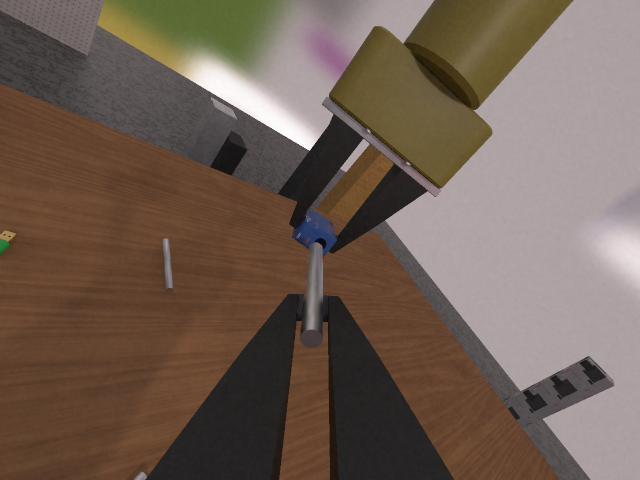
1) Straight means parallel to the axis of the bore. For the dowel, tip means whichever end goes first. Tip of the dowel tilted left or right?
Right
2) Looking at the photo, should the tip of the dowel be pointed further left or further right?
It should be pointed further left.
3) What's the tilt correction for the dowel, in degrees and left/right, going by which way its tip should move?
2° left
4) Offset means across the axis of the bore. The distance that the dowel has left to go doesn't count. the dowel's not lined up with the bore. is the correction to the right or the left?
to the right
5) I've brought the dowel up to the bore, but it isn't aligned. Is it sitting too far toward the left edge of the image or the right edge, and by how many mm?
The left edge, 3.2 mm
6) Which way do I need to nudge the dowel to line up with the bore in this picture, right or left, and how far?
Right, 3.2 mm
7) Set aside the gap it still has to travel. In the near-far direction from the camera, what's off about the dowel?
It's too near the camera.
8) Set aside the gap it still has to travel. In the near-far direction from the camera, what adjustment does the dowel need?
Move it farther from the camera.
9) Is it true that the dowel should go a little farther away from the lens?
Yes
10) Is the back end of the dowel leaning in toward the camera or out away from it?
away
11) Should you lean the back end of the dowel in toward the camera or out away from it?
toward
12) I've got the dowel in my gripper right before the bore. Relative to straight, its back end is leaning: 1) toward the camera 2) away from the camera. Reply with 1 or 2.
2
